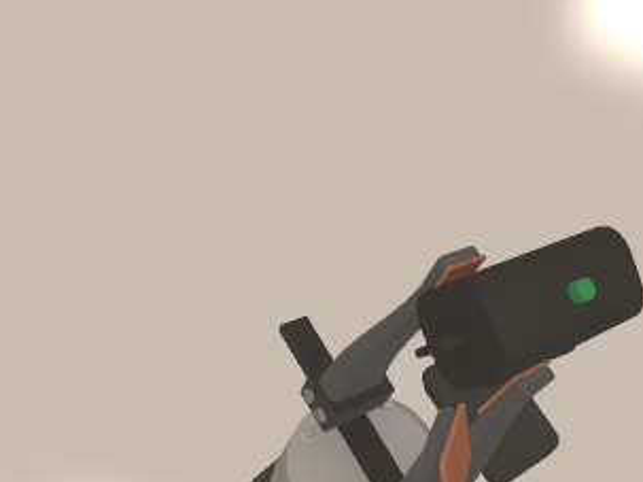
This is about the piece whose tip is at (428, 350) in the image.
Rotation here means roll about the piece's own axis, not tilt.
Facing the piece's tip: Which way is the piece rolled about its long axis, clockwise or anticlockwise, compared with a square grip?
clockwise
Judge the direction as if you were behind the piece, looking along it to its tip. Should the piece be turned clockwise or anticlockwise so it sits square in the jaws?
clockwise
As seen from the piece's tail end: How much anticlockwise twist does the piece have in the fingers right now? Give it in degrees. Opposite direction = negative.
+18
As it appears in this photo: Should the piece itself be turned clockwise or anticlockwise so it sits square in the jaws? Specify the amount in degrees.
anticlockwise, 18°
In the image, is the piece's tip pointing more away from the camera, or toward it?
toward
